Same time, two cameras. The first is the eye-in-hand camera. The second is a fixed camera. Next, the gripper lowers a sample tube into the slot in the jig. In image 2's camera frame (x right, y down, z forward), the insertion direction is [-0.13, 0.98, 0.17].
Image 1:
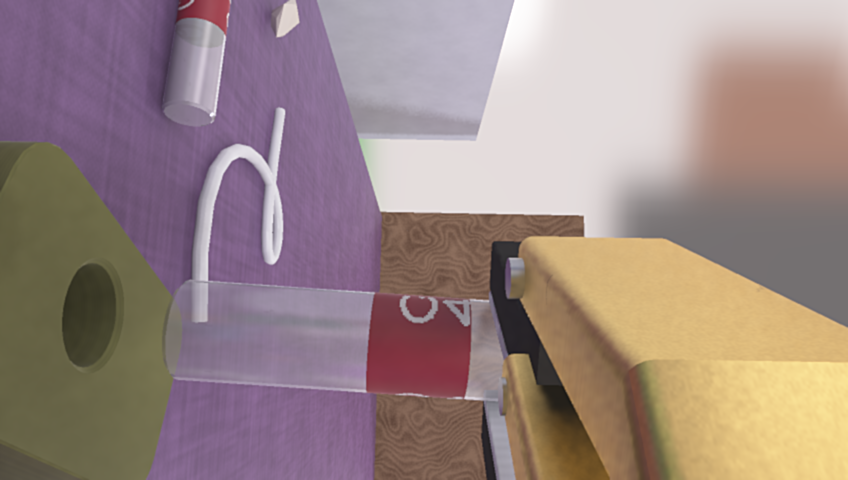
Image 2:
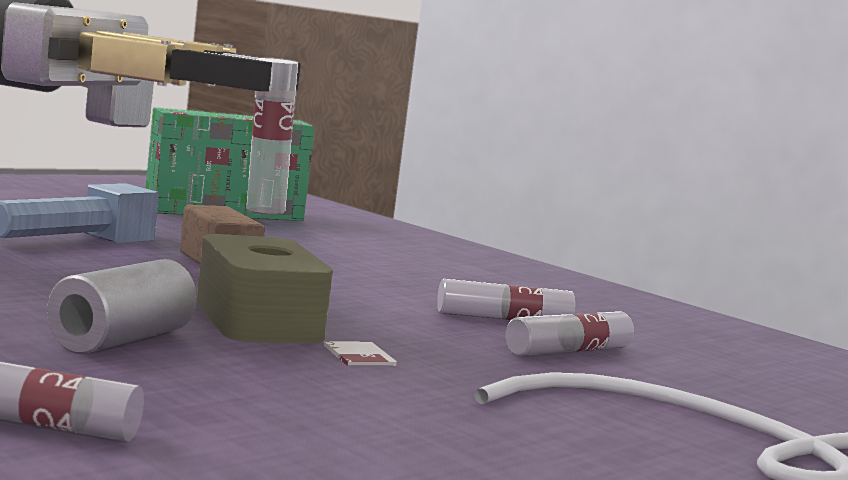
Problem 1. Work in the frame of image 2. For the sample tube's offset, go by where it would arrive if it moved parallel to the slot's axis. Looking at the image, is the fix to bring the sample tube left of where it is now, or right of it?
The fix is to bring it right.
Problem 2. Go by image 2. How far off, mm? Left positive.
4.8 mm
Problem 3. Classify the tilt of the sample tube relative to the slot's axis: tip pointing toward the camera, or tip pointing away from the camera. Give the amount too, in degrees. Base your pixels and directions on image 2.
away, 3°
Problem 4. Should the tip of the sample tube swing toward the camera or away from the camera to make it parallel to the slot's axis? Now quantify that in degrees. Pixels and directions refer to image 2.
toward, 3°
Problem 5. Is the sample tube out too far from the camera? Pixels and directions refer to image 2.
Yes
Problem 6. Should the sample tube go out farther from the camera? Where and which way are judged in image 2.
No
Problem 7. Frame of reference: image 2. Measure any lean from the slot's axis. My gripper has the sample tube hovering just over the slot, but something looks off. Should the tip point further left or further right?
Further left.
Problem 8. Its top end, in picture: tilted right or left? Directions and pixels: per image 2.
left
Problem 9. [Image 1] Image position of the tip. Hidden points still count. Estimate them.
[180, 328]
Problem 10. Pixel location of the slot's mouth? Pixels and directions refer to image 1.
[96, 314]
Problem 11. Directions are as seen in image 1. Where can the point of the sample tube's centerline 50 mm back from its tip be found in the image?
[438, 346]
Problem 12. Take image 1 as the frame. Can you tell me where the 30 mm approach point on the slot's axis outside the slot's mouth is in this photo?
[245, 317]
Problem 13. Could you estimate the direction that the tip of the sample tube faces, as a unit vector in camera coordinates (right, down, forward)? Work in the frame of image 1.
[-1.00, -0.07, -0.02]
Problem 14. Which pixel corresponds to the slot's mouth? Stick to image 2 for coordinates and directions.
[271, 250]
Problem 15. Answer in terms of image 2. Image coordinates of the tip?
[265, 211]
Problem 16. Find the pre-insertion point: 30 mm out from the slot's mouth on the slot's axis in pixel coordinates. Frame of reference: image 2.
[277, 190]
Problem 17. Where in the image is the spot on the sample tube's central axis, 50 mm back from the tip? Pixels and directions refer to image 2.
[274, 110]
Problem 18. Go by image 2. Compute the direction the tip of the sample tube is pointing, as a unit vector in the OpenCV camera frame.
[-0.11, 0.97, 0.22]
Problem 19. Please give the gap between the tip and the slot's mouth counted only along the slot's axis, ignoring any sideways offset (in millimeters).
19.0 mm
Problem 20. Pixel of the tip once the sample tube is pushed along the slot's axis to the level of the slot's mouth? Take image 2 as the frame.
[261, 248]
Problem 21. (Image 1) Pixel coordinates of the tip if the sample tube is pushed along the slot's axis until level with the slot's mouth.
[82, 327]
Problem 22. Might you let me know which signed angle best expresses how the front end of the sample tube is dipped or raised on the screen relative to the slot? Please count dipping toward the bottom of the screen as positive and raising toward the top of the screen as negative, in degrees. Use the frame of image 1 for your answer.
-3°
